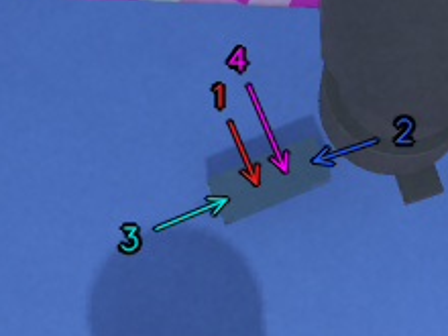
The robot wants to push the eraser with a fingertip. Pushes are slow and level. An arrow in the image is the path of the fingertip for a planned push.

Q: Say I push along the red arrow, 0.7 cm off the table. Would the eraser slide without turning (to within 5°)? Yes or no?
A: No
